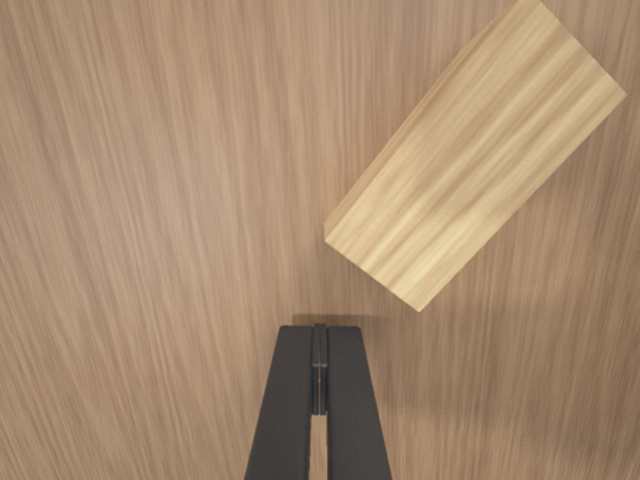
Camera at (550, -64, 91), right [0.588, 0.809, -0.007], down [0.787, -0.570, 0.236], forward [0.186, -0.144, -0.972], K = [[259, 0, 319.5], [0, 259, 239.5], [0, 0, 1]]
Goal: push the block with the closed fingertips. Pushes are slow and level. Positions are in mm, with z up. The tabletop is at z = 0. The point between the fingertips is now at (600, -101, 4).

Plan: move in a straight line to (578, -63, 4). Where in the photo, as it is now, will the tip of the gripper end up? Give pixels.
(370, 243)

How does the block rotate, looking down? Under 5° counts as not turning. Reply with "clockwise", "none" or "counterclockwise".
none
